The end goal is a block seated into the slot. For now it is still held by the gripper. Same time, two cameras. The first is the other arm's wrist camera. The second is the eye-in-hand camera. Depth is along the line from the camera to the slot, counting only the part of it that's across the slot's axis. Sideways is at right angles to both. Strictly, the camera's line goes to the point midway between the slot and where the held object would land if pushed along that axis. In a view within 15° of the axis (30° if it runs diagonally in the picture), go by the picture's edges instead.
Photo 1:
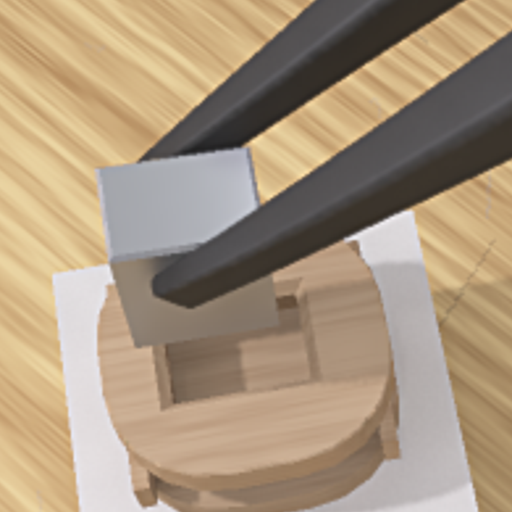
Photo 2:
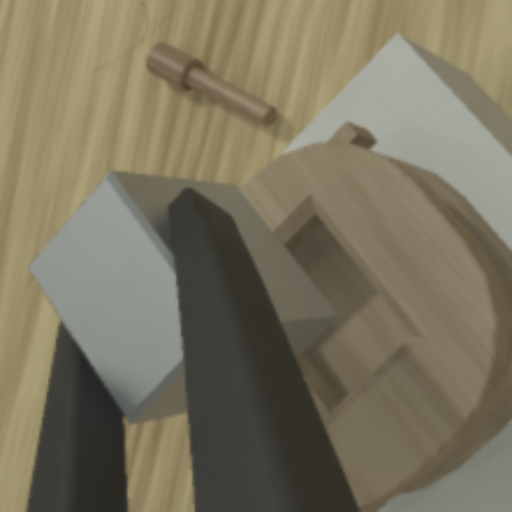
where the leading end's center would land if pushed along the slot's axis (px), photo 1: (217, 343)
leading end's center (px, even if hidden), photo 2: (248, 289)
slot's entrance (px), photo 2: (316, 310)
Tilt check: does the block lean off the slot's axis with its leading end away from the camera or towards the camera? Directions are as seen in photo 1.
away
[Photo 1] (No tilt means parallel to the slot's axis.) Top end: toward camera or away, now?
toward
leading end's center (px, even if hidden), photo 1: (201, 294)
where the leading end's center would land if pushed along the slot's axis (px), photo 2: (308, 294)
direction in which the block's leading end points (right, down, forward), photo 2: [0.49, 0.09, 0.87]
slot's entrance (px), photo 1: (233, 343)
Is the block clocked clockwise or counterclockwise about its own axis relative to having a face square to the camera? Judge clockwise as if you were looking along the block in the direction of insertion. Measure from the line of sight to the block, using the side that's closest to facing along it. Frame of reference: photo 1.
clockwise
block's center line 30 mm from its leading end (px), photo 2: (116, 295)
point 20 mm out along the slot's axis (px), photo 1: (215, 287)
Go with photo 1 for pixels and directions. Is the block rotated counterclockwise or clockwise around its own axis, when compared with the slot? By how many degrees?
0°
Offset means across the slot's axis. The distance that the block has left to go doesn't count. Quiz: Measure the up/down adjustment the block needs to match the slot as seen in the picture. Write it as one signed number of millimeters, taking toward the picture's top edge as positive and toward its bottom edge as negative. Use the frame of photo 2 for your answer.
-2 mm
